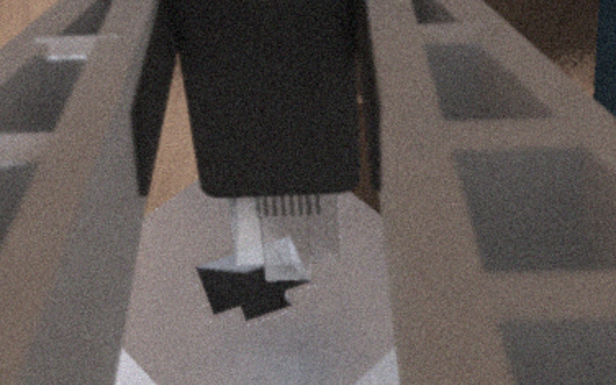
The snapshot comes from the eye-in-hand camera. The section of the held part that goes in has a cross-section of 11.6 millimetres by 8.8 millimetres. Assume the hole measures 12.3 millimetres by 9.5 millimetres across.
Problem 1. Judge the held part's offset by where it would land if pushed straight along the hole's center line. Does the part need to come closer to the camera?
No.

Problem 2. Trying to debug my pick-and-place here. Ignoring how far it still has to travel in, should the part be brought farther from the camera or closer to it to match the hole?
Farther

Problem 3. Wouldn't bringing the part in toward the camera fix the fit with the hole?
No

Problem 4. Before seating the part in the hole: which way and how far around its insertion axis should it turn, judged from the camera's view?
counterclockwise 20°

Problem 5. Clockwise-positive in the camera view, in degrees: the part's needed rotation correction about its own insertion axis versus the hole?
-20°

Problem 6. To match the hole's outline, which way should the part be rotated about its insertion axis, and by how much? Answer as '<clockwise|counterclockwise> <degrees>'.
counterclockwise 20

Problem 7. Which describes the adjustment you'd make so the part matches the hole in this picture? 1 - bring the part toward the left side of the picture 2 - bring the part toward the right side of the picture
1

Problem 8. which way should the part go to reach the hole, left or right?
left

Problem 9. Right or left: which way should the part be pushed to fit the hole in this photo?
It should be pushed to the left.
